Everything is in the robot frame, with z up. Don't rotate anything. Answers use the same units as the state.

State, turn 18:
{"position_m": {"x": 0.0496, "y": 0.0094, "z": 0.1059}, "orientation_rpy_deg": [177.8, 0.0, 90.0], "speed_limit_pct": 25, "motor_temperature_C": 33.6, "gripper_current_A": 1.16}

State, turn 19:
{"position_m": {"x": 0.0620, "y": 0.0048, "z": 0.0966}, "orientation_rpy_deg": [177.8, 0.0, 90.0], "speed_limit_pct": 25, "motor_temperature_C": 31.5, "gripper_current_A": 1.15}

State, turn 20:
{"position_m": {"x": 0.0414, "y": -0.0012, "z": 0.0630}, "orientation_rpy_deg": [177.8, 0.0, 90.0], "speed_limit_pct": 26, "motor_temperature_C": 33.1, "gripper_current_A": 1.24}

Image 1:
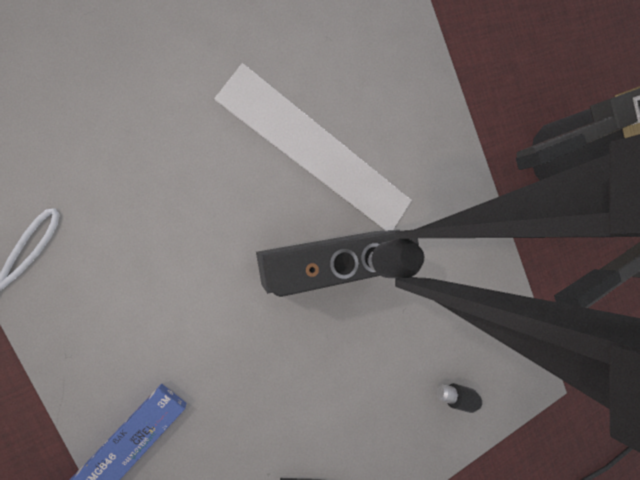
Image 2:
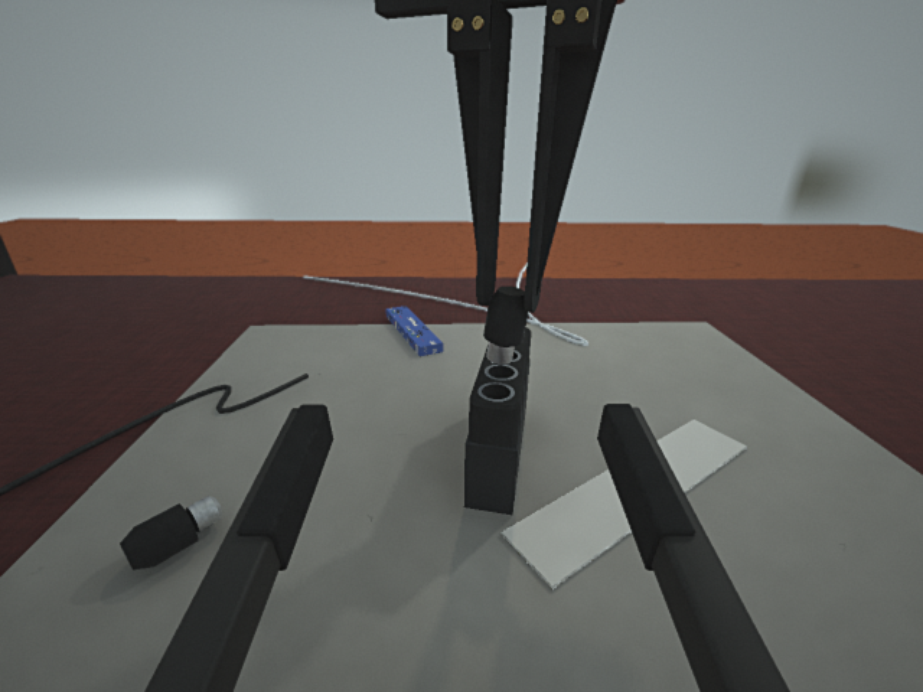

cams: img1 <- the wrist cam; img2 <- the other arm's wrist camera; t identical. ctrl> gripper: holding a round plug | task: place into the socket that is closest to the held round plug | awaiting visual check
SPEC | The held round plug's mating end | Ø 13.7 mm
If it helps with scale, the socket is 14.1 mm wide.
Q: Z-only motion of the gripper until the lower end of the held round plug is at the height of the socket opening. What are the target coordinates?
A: {"x": 0.0414, "y": -0.0012, "z": 0.0571}

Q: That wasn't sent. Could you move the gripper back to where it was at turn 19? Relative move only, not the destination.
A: {"x": 0.0206, "y": 0.0060, "z": 0.0336}
